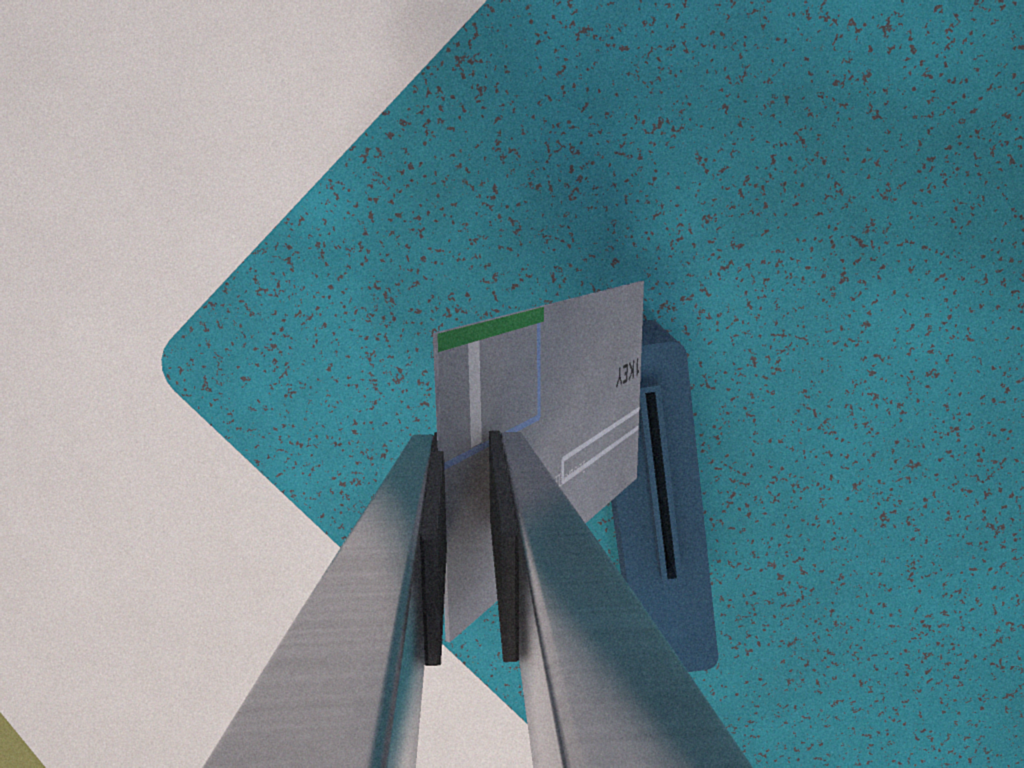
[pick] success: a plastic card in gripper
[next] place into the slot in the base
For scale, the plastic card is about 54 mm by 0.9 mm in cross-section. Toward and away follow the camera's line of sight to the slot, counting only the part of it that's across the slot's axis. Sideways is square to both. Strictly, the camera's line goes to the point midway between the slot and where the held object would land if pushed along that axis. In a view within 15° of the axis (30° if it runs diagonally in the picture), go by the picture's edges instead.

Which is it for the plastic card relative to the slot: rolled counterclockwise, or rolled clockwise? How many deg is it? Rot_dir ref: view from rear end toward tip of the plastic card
Clockwise, 9°
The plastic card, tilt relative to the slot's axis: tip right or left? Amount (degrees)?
Right, 26°
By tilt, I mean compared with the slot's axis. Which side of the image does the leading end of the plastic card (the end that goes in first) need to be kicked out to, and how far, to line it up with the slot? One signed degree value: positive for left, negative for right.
26°
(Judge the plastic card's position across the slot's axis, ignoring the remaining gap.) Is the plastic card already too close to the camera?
Yes
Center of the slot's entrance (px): (661, 488)
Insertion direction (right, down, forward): [0.05, -0.24, 0.97]
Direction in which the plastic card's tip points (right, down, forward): [0.53, -0.22, 0.82]
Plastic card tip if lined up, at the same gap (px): (662, 489)
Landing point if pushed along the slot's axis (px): (638, 382)
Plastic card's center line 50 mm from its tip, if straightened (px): (673, 442)
